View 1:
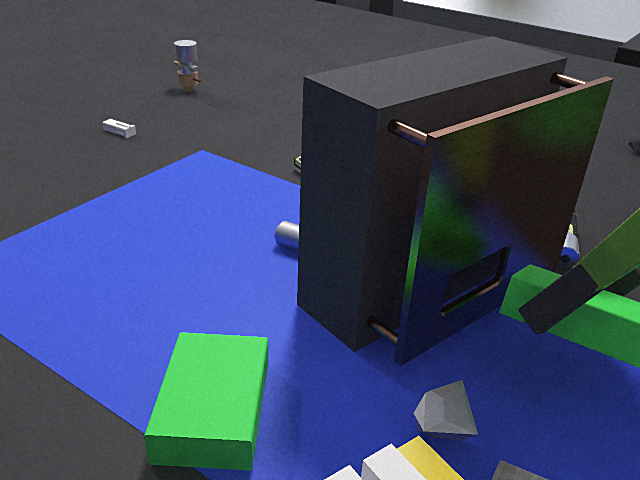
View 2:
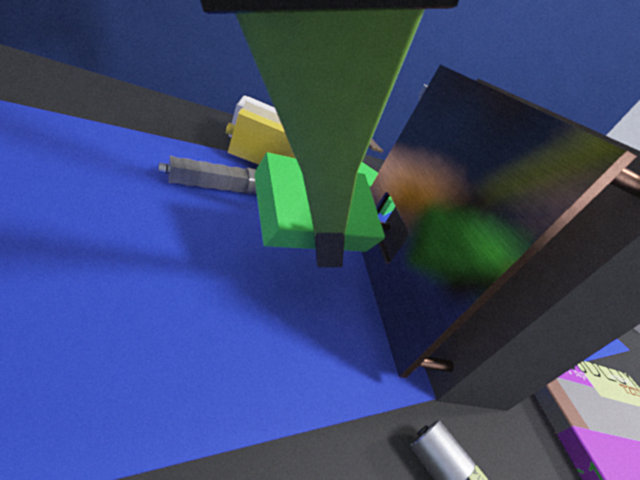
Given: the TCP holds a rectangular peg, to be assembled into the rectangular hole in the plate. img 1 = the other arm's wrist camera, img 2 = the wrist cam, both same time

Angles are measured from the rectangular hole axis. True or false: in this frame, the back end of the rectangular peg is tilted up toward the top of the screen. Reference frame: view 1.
True
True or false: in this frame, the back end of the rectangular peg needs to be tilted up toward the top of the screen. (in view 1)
False
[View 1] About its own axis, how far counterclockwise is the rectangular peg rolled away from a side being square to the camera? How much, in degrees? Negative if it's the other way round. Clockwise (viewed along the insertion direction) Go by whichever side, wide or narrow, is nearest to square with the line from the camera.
+12.5
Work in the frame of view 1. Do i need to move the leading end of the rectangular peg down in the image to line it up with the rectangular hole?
Yes
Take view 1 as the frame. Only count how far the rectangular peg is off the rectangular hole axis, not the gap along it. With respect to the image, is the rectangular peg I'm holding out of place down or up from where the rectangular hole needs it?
up
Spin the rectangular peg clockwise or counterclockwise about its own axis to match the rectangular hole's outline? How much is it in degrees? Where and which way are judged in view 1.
21.9° counterclockwise
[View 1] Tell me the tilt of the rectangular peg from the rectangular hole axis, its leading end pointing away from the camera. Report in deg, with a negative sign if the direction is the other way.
-14.4
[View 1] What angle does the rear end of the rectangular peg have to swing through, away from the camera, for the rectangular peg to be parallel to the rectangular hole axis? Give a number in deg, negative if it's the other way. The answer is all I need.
-14.4
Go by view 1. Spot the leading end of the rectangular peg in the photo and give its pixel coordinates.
(515, 287)
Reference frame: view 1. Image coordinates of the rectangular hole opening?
(476, 279)
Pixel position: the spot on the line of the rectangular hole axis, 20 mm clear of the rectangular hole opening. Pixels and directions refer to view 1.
(515, 303)
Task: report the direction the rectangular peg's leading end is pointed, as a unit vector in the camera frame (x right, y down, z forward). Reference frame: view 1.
[-0.84, -0.33, 0.44]
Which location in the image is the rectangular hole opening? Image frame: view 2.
(386, 225)
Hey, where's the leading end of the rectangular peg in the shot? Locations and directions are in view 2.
(364, 212)
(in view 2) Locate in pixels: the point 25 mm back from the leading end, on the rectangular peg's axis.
(323, 206)
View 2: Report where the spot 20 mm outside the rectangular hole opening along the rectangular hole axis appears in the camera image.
(353, 215)
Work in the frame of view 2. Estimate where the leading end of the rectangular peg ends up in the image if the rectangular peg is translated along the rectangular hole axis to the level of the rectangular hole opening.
(392, 221)
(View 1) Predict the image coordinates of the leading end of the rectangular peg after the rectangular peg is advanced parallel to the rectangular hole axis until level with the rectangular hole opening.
(483, 268)
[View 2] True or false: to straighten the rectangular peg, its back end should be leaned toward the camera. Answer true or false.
false
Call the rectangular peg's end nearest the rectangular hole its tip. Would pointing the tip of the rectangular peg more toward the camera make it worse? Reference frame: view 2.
No
